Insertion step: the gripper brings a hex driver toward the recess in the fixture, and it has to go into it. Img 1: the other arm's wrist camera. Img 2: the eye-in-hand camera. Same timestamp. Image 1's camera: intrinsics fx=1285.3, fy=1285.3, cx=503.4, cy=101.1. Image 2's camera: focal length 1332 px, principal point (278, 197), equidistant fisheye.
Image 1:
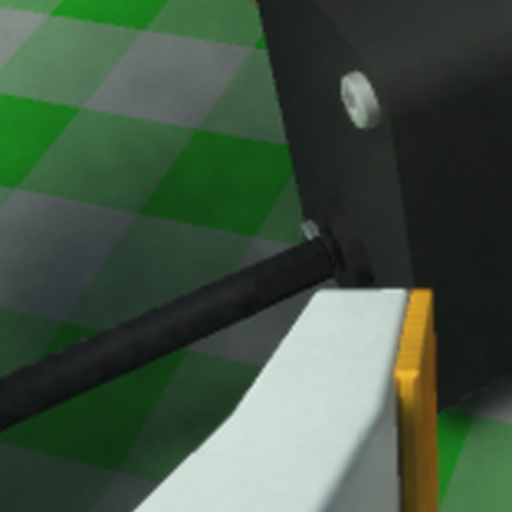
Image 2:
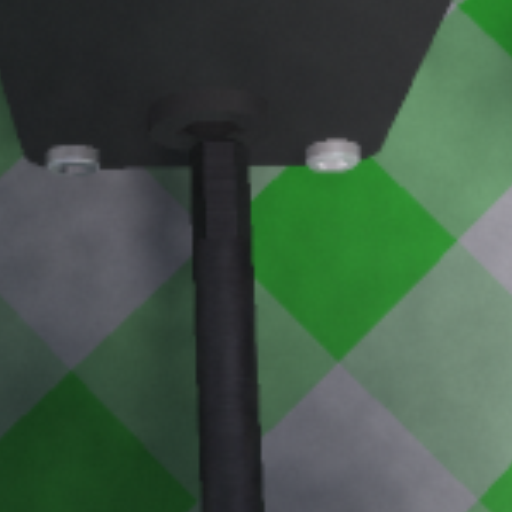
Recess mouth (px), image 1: (335, 249)
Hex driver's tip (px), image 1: (326, 256)
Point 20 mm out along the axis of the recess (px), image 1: (186, 316)
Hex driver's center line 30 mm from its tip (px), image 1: (96, 360)
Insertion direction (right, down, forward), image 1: [0.86, -0.37, 0.36]
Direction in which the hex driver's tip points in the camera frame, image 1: [0.86, -0.37, 0.36]
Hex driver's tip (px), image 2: (218, 145)
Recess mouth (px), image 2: (211, 132)
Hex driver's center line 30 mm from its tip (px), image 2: (230, 451)
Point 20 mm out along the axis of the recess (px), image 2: (217, 331)
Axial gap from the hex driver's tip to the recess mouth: 1.5 mm
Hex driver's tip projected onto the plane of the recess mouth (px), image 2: (218, 131)
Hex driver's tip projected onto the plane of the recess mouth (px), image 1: (337, 251)

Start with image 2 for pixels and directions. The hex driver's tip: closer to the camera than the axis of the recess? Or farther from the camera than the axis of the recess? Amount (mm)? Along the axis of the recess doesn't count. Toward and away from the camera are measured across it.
Closer, 0.2 mm

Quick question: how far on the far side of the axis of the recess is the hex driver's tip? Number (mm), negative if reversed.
-0.2
